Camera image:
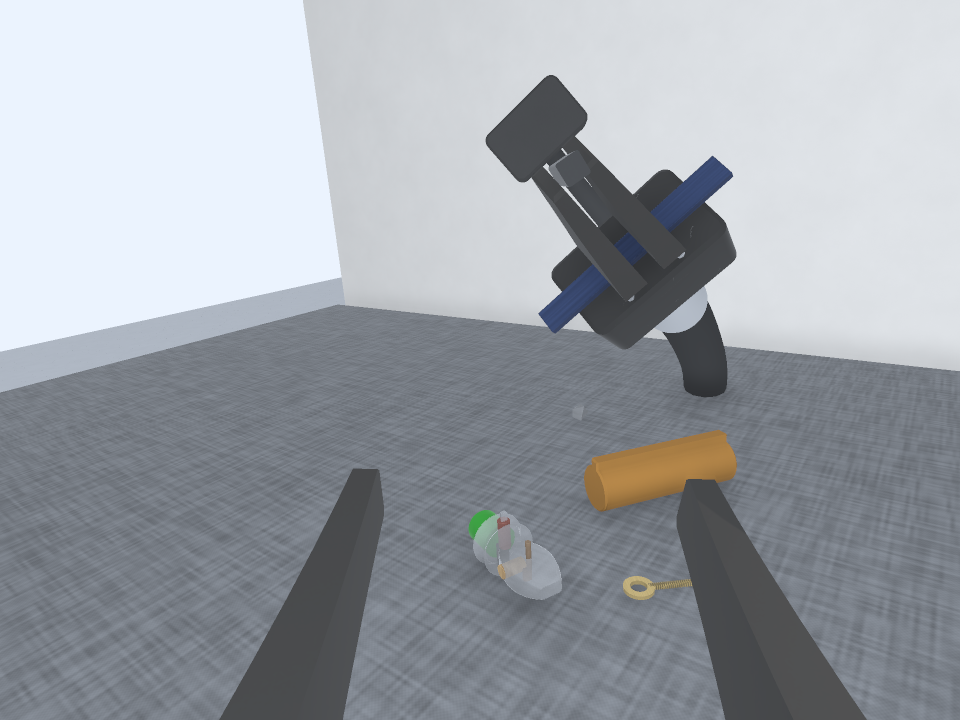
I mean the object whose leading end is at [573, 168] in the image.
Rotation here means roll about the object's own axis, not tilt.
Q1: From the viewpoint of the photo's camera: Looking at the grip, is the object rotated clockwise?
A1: Yes
